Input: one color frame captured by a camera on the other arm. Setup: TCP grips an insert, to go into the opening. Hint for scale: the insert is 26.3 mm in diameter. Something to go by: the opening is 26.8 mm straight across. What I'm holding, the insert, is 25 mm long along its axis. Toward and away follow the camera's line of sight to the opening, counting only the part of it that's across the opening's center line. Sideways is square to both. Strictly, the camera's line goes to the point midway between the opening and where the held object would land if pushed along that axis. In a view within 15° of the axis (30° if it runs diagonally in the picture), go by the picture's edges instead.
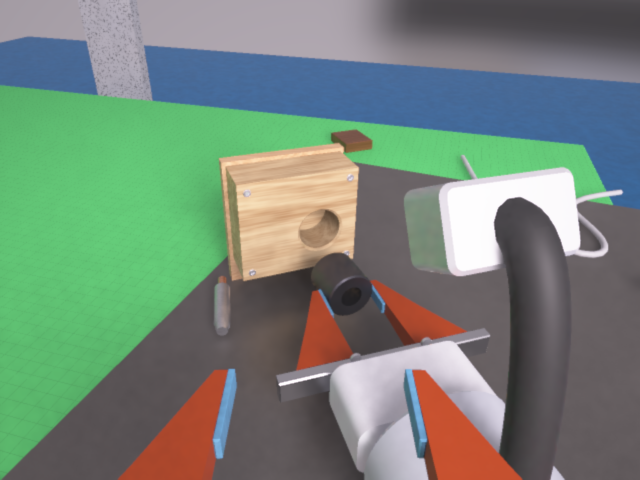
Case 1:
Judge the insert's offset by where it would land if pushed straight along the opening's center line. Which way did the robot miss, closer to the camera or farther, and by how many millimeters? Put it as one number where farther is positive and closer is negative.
+5.4 mm
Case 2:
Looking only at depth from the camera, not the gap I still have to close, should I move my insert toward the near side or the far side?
Toward the near side.
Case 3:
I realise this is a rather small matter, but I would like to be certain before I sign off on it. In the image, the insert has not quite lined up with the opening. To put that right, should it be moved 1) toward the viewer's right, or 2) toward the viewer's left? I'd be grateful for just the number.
1
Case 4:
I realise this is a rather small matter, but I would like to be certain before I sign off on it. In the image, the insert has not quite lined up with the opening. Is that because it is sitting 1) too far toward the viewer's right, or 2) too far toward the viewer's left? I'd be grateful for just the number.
2
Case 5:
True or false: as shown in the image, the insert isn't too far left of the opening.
False
